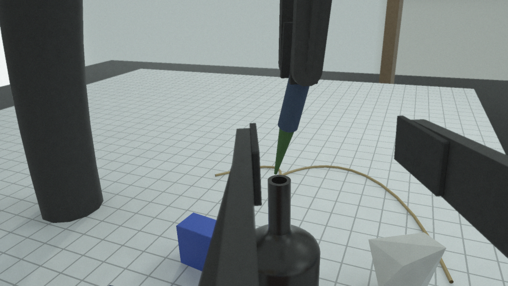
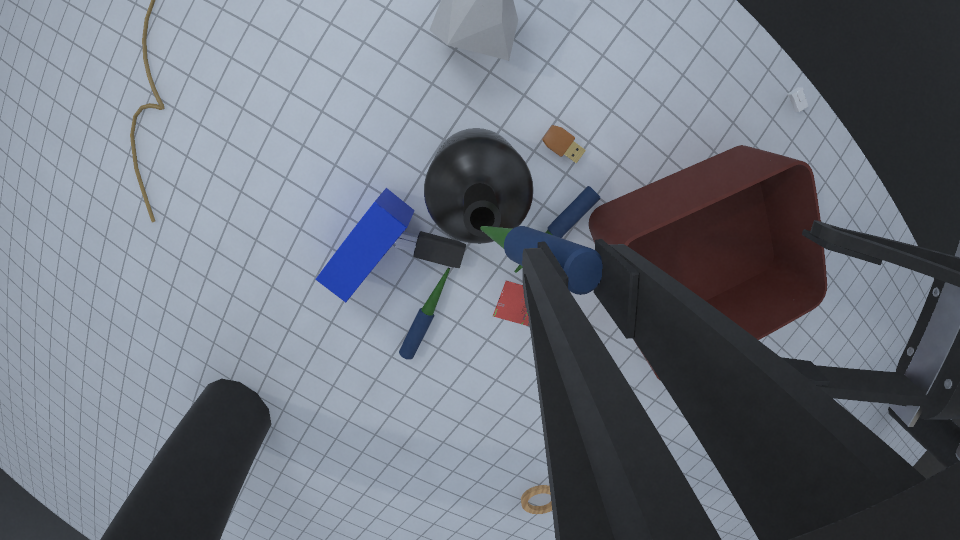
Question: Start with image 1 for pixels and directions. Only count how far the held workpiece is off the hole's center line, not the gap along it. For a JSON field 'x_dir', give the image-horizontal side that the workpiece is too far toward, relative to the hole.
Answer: left

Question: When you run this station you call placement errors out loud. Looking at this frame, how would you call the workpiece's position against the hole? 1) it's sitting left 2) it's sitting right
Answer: 1

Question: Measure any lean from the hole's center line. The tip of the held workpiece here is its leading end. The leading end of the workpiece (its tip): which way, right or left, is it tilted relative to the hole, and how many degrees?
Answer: Left, 11°

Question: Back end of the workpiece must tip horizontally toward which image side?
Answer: Left

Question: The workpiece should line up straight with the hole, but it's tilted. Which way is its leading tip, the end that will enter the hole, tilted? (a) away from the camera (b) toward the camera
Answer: a

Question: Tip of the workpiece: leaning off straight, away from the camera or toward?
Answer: Away

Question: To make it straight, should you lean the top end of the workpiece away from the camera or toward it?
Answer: away
